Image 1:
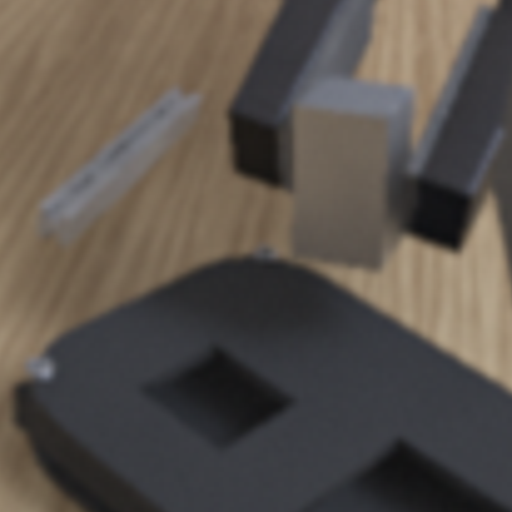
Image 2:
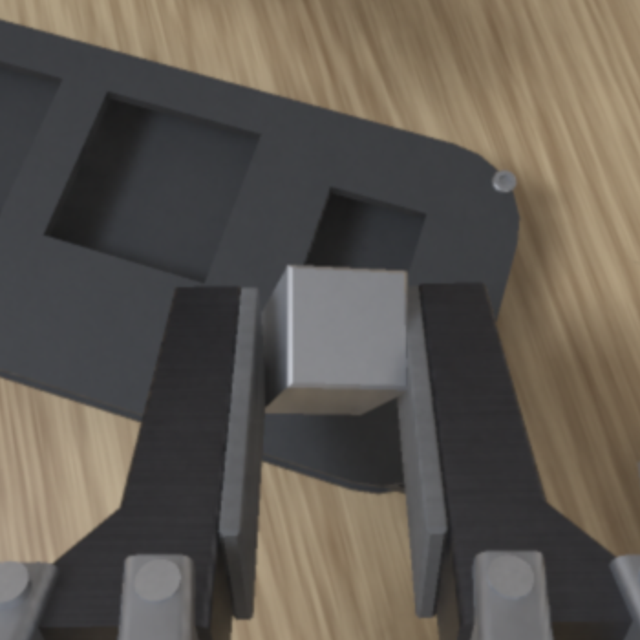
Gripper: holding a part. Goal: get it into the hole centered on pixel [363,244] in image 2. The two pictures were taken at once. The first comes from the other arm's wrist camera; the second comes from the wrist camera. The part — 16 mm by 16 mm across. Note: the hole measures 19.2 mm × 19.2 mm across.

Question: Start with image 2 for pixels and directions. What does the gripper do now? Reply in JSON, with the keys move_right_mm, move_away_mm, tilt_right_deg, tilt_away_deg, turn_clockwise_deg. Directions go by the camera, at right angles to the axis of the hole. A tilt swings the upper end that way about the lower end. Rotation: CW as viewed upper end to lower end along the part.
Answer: {"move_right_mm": 8.8, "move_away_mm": 28.0, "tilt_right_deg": -12, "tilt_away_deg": 4, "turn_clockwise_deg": 18}
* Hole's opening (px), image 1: (217, 395)
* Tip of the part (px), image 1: (350, 247)
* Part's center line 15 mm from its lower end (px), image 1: (353, 167)
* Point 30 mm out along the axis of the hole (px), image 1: (247, 248)
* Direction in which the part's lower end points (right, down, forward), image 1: [0.01, 0.95, 0.30]
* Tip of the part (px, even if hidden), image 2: (310, 363)
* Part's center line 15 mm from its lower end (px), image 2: (329, 345)
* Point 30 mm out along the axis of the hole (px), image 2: (369, 173)
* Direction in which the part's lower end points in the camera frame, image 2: [-0.19, 0.24, 0.95]
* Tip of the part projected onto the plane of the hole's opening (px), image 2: (313, 389)
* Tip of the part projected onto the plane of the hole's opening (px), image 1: (329, 330)
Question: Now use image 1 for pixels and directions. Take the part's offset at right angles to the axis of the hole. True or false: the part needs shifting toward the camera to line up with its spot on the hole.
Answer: True
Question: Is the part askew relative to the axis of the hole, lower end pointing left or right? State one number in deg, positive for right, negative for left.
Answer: +10.4
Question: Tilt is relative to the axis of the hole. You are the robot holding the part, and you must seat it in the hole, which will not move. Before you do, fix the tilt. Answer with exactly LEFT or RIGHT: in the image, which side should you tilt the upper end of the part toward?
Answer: RIGHT
